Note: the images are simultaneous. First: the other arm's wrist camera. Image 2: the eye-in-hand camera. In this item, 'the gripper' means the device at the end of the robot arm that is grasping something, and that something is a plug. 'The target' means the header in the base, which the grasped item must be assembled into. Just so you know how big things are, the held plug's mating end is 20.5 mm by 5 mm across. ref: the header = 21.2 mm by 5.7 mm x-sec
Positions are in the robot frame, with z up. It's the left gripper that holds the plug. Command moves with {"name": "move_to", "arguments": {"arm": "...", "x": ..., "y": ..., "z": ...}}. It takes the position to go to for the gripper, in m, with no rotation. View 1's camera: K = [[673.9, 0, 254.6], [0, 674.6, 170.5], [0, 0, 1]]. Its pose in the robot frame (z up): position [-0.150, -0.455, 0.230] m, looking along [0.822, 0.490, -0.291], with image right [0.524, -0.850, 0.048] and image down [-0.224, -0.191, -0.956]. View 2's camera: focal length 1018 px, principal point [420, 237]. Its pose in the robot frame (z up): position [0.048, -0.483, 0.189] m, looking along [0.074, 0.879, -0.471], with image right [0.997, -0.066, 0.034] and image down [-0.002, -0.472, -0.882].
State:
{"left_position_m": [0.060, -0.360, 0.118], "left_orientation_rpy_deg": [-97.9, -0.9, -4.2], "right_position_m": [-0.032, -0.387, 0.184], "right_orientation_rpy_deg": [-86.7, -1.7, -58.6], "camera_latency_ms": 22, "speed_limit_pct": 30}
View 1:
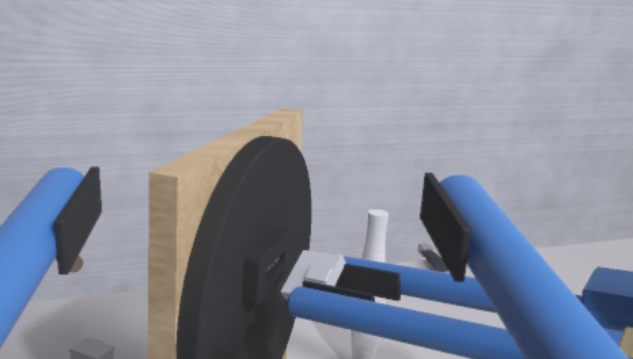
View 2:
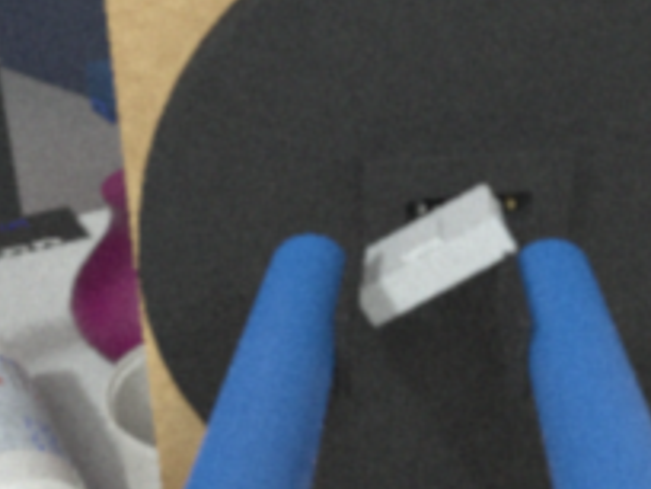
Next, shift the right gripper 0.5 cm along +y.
{"name": "move_to", "arguments": {"arm": "right", "x": -0.032, "y": -0.382, "z": 0.184}}
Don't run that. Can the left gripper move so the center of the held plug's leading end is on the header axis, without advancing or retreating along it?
{"name": "move_to", "arguments": {"arm": "left", "x": 0.069, "y": -0.359, "z": 0.115}}
